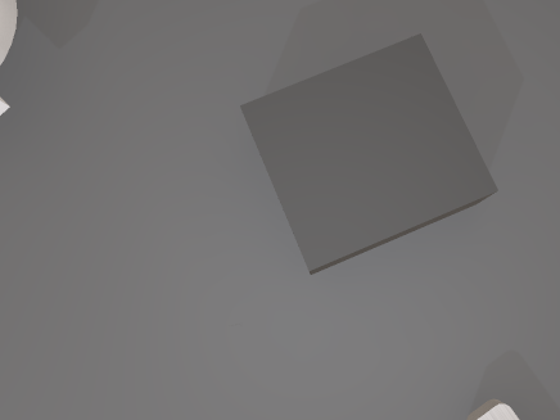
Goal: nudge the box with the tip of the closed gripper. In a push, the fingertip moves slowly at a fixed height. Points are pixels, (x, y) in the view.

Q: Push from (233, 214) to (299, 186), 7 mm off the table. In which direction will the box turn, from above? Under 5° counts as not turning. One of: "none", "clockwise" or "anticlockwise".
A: none
